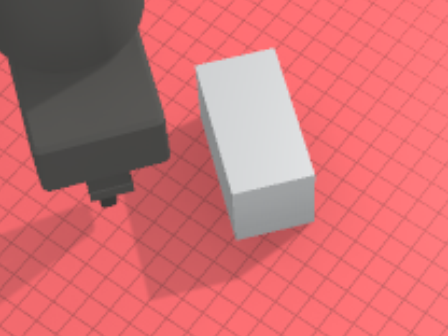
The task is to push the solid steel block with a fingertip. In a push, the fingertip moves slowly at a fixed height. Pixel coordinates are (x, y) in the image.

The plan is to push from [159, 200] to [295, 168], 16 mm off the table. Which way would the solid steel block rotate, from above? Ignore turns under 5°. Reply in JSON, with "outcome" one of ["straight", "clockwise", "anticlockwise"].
{"outcome": "anticlockwise"}
